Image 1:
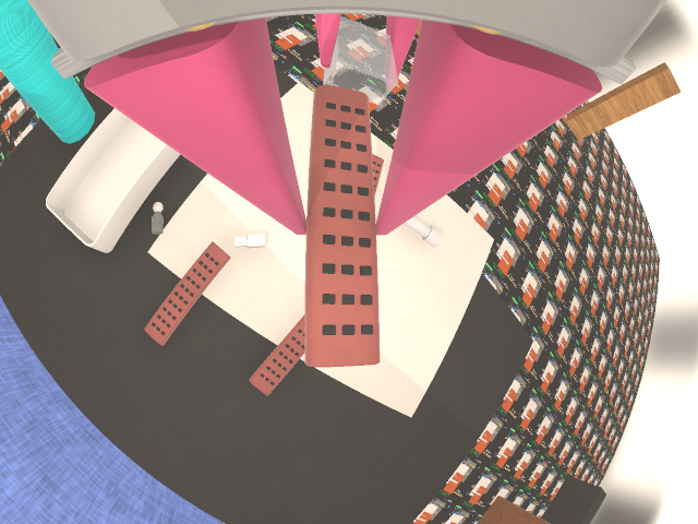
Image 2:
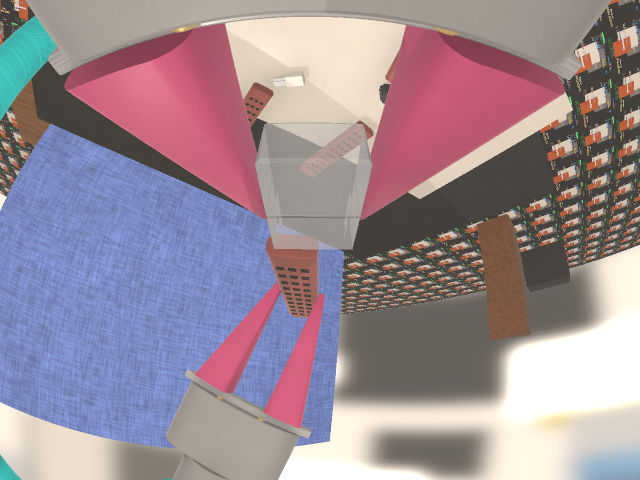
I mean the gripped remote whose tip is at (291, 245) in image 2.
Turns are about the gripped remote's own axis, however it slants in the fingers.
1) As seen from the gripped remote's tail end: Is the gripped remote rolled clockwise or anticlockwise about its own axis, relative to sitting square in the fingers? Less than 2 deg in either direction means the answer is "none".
Clockwise
